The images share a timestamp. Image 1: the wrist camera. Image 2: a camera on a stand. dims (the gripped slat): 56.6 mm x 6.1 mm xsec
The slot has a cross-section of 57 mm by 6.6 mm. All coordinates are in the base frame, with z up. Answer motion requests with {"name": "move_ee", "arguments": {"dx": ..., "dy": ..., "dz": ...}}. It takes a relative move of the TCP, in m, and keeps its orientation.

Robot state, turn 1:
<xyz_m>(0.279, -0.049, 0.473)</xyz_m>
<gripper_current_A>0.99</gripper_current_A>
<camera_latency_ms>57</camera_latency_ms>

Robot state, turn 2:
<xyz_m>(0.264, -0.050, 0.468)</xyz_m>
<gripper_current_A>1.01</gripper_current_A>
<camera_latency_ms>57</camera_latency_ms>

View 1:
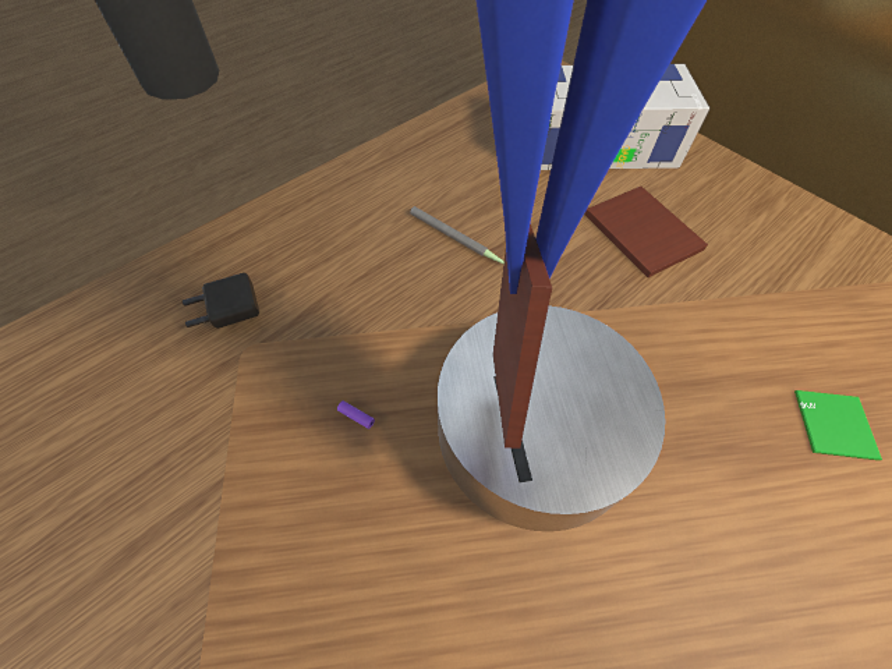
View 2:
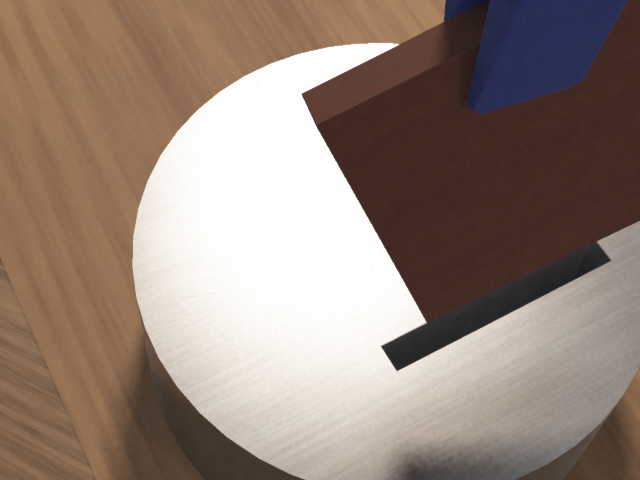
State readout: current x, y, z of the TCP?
(0.264, -0.050, 0.468)

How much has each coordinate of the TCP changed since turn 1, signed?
(-0.015, -0.001, -0.005)

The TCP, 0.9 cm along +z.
{"name": "move_ee", "arguments": {"dx": 0.000, "dy": 0.000, "dz": 0.009}}

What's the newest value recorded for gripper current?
1.01 A
